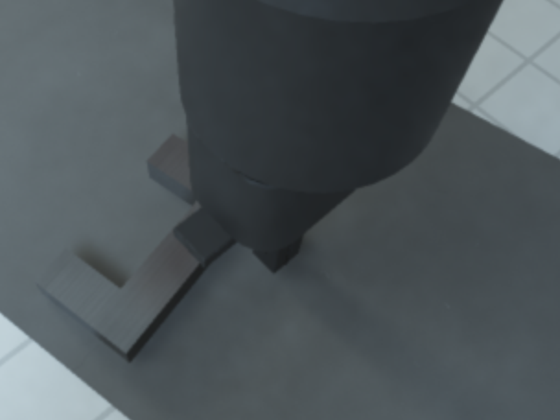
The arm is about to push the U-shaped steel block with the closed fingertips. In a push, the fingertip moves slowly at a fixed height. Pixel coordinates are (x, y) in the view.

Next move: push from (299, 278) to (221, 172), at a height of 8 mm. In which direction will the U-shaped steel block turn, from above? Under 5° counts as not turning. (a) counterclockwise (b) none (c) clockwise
a

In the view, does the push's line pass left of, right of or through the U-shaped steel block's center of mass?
Right of it

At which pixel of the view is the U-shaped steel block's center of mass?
(162, 247)

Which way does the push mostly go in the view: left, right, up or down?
up
